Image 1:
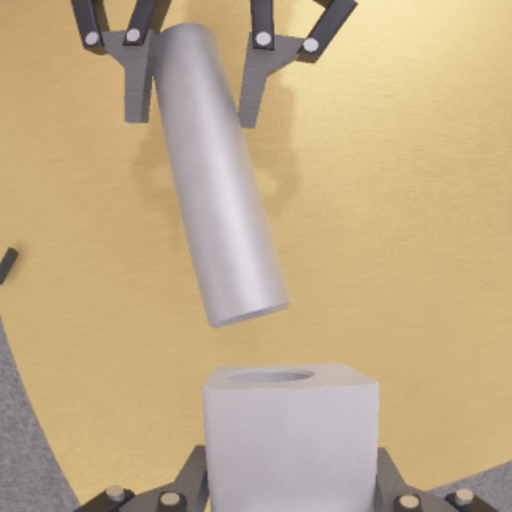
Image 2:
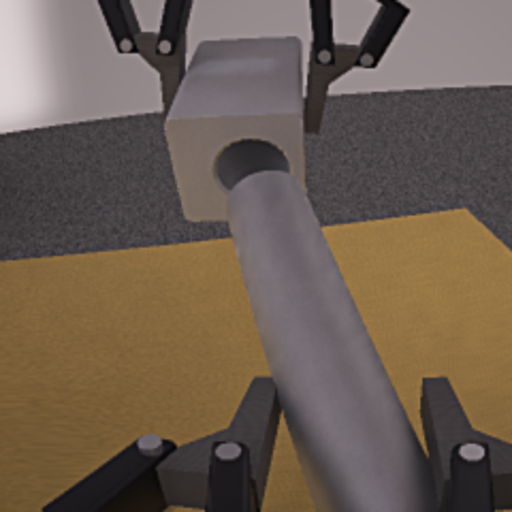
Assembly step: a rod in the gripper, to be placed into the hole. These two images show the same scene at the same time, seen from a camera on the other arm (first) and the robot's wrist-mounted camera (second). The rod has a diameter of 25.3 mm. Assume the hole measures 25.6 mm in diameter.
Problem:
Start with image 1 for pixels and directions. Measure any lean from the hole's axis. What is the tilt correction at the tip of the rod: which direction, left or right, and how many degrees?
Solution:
Left, 15.1°
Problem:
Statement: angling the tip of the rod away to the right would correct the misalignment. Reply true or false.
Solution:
false
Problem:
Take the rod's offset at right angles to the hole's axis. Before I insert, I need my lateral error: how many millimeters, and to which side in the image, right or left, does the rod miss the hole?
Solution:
5 mm, left
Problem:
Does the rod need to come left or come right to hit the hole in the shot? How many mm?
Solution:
Right, 5 mm
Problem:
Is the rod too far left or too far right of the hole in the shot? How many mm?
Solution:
Left, 5 mm
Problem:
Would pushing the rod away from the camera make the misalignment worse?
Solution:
No
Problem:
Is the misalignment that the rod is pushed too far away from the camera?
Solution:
No
